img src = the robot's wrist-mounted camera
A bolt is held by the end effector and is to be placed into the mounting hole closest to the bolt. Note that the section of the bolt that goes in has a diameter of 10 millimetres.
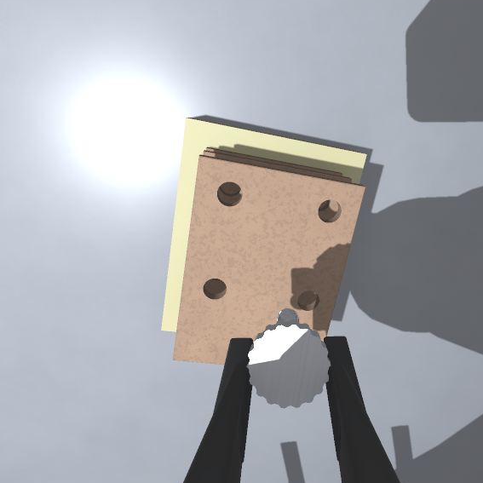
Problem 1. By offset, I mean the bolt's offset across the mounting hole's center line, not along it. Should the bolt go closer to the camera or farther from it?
Farther
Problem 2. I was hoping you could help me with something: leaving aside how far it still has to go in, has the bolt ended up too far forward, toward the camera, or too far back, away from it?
forward
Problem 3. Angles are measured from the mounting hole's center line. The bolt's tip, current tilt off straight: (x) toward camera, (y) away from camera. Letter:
y
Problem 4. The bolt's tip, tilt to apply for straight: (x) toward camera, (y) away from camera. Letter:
x
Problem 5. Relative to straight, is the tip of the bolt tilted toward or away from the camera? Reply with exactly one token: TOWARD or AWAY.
AWAY
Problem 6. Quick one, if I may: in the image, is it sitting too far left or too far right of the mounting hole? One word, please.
left
